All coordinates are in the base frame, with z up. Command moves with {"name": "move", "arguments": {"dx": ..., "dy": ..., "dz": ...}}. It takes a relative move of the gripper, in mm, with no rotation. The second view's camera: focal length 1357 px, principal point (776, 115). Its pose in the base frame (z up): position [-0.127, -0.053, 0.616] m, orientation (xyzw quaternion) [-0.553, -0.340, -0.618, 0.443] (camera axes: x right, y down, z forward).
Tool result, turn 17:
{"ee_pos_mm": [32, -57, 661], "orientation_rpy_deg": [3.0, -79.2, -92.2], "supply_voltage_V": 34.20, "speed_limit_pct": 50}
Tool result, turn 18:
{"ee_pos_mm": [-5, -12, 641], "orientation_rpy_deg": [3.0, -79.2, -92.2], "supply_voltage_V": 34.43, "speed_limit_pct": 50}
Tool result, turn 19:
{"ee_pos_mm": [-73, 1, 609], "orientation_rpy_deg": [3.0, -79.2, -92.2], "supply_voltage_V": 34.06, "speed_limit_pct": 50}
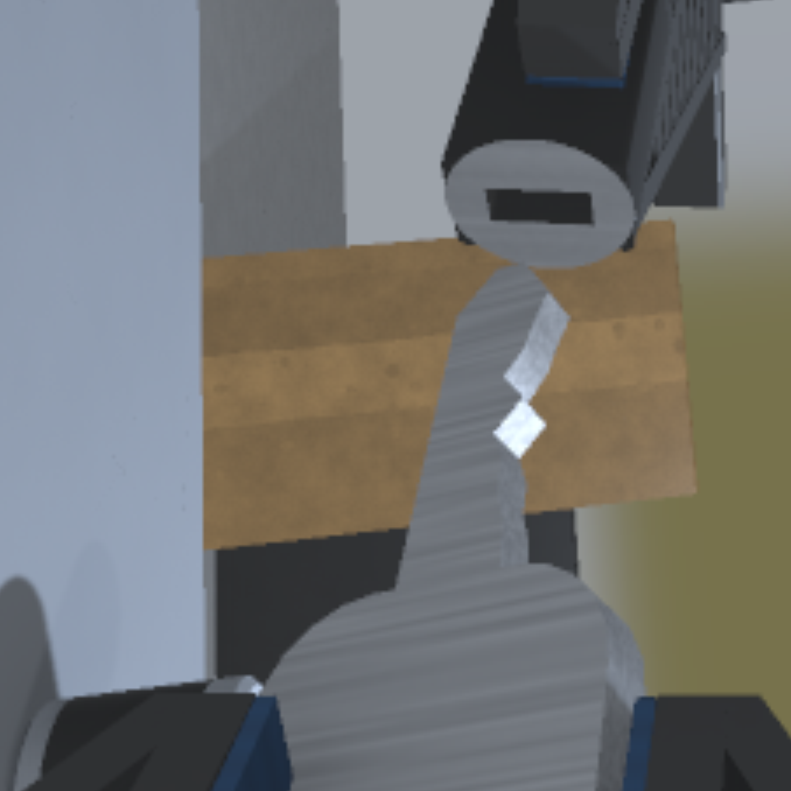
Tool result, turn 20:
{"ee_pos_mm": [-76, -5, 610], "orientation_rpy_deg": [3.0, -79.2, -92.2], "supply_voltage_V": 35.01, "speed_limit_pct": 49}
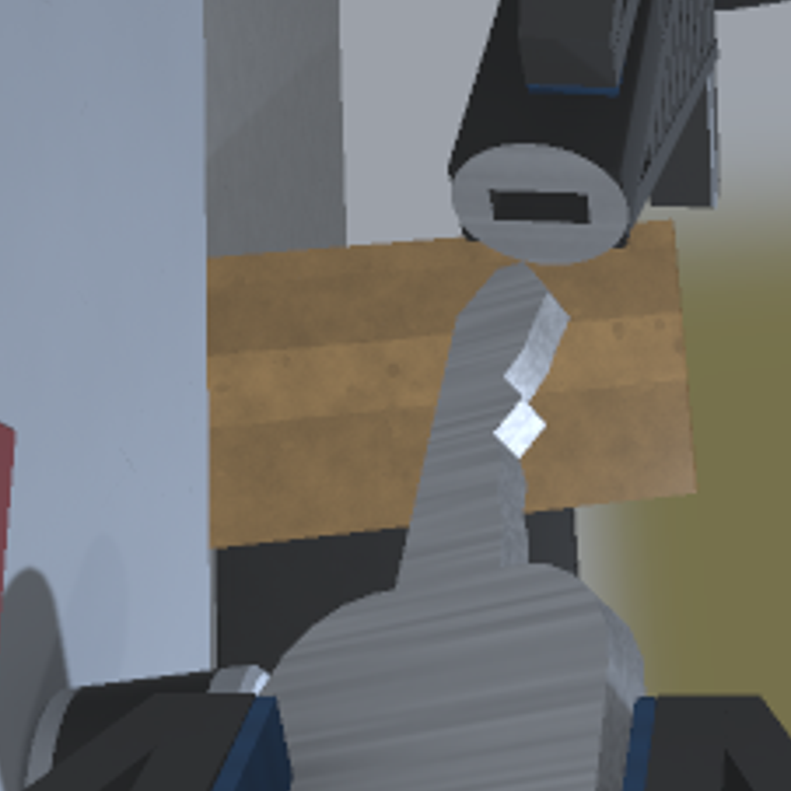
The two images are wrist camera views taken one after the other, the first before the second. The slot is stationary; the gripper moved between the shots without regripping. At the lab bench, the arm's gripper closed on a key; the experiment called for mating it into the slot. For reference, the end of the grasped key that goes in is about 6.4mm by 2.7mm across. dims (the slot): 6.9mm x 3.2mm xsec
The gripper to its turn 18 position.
{"name": "move", "arguments": {"dx": 71, "dy": -7, "dz": 31}}
